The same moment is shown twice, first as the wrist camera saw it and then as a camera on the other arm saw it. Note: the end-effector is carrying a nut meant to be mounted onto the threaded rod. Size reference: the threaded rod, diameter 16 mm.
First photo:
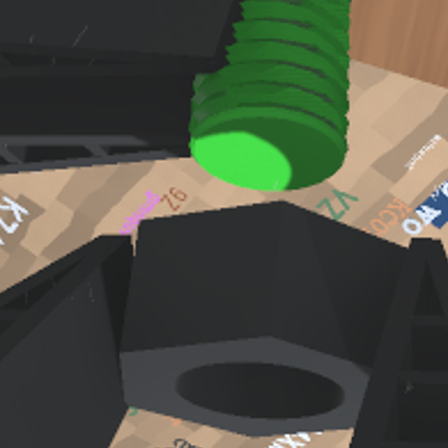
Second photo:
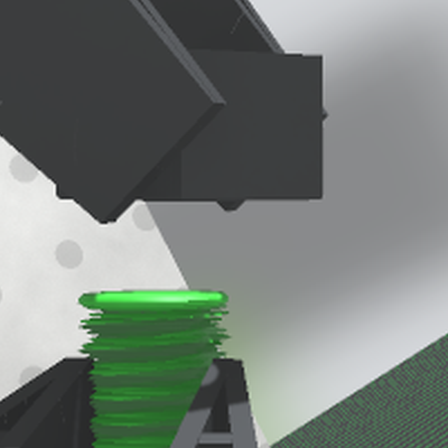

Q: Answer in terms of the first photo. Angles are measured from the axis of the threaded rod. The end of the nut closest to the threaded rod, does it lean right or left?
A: It leans right.
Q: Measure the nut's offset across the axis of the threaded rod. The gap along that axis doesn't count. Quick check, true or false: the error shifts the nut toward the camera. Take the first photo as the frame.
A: False
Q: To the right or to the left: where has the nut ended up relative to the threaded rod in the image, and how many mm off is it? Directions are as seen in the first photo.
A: To the right, 1.1 mm
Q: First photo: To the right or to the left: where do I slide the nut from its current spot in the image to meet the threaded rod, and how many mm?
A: To the left, 1.1 mm
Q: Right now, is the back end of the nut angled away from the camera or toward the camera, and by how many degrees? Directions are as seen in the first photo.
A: Away from the camera, 2 degrees
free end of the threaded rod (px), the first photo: [268, 155]
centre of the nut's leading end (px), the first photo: [273, 264]
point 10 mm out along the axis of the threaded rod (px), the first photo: [262, 244]
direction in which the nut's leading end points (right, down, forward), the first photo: [0.01, -0.91, 0.42]
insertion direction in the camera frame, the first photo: [-0.04, -0.90, 0.44]
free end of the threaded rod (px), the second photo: [154, 293]
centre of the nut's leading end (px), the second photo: [197, 197]
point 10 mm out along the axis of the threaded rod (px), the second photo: [151, 195]
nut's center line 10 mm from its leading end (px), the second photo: [195, 97]
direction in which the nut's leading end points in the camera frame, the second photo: [0.00, 0.99, 0.16]
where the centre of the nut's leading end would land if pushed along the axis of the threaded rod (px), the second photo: [199, 293]
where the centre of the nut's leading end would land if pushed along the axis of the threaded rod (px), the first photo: [277, 180]
